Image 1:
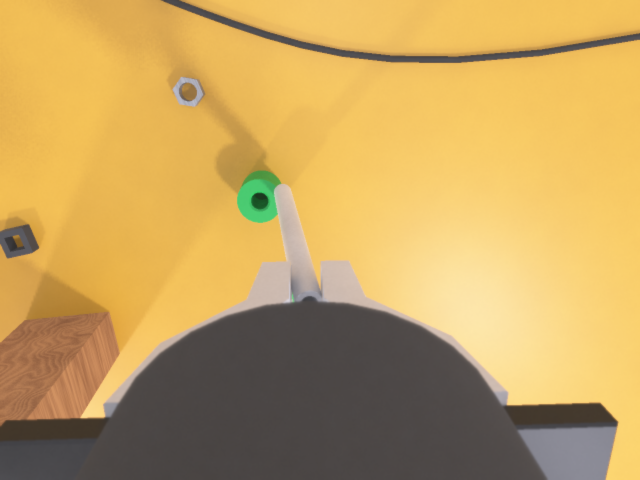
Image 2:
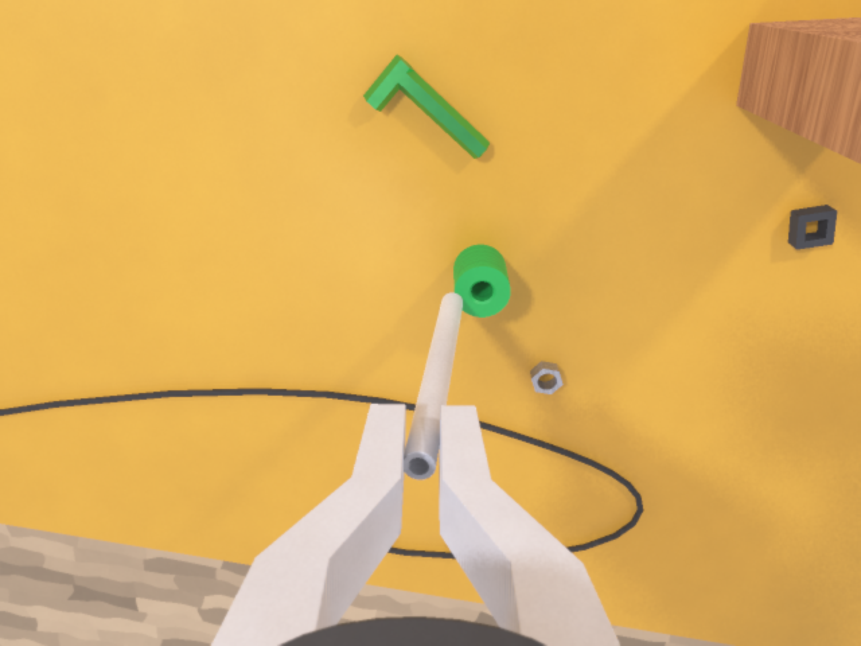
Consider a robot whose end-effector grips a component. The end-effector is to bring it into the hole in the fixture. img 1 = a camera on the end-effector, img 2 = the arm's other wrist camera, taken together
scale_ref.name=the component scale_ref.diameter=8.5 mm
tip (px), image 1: (282, 192)
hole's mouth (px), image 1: (259, 201)
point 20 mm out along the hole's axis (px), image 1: (256, 212)
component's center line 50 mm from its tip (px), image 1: (291, 230)
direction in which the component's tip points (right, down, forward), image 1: [-0.14, -0.39, 0.91]
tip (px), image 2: (452, 302)
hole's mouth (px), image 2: (482, 292)
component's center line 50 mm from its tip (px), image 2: (440, 360)
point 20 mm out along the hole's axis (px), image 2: (485, 316)
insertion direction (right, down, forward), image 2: [0.02, -0.48, 0.88]
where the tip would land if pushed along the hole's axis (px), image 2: (452, 301)
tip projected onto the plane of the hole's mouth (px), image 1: (282, 191)
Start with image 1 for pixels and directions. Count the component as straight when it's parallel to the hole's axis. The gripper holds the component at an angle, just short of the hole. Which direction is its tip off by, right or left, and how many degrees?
Left, 5 degrees
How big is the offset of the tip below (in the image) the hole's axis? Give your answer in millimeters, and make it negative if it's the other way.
-4.6
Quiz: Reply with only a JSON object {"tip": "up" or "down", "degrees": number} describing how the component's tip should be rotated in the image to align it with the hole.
{"tip": "down", "degrees": 4}
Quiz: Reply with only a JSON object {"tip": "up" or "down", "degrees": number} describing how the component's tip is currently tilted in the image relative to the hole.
{"tip": "up", "degrees": 4}
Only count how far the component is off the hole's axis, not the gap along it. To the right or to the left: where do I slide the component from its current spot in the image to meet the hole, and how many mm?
To the left, 11.6 mm
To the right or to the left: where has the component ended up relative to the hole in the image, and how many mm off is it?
To the right, 11.6 mm
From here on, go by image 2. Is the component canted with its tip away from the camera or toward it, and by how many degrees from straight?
Tip away from the camera, 5°
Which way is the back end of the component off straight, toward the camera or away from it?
Toward the camera, by 5°.
